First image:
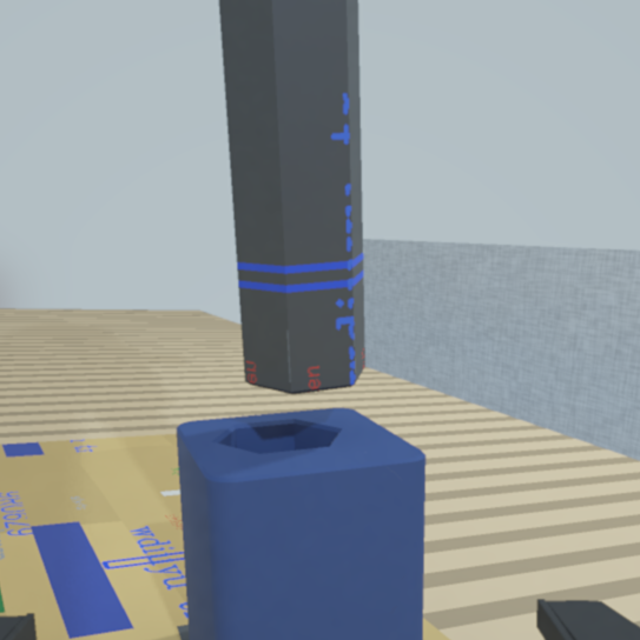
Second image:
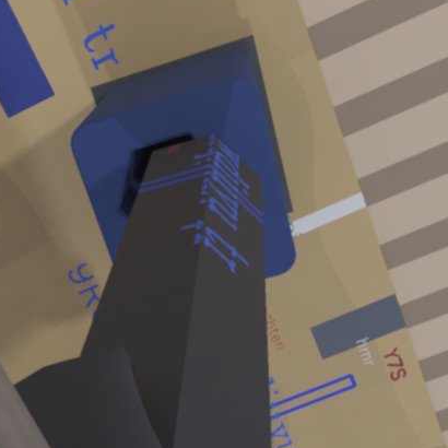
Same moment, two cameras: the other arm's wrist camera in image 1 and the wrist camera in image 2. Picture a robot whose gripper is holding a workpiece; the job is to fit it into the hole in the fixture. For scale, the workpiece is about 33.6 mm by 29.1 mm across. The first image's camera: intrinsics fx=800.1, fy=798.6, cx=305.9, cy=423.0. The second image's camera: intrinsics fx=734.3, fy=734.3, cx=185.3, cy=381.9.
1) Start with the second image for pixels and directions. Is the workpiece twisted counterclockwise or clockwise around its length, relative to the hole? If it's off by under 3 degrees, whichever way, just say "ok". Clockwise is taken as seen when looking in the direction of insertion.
ok
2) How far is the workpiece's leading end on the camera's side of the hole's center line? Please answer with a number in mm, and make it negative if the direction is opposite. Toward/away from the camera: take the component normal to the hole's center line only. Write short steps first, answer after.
The second image: tip at (199, 194), hole at (174, 193)
The first image: tip at (306, 378), hole at (278, 435)
Let g be the gap along the axis, d the offset away from the second image's camera, and s the offset to the right in the second image
s ≈ 7.0 mm
In the second image it looks -1.5 mm out along the axis: 0.27 g + 0.96 d - 0.06 s = -1.5
In the first image it looks 14.9 mm out along the axis: 0.97 g - 0.25 d - 0.05 s = 14.9
Solving: g = 14.4 mm, d = -5.2 mm
Answer: +5.2
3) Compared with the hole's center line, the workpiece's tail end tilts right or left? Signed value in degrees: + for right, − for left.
0
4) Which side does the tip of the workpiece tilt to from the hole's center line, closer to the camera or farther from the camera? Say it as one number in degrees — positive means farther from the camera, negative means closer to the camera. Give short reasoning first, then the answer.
Tip at (199, 194)
50 mm back along its center line: (186, 277)
If it were straight, that would be at (191, 260)
The difference has a component of 17.8 px farther from the camera
At about 4.48 px/mm, that's 17.8 / 4.48 = 4.0 mm
Its tail end leans asin(4.0 / 50) = 5° that way, so its tip points closer to the camera
Answer: -5
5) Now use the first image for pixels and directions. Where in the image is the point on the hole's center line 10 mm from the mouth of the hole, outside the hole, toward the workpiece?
(277, 398)
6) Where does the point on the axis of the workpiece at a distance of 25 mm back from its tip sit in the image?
(302, 284)
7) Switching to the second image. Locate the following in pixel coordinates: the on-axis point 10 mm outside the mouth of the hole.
(172, 203)
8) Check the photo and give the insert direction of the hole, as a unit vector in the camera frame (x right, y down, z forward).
[0.05, -0.50, 0.87]
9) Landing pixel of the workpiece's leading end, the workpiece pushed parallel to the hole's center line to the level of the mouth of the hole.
(201, 180)
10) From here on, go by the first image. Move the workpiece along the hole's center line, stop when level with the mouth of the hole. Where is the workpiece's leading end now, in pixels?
(307, 430)
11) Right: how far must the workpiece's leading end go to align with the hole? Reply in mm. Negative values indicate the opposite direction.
-7.8
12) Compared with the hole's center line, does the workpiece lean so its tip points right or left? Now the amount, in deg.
1 degree right
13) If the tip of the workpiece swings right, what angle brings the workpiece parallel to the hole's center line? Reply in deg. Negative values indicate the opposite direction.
-1
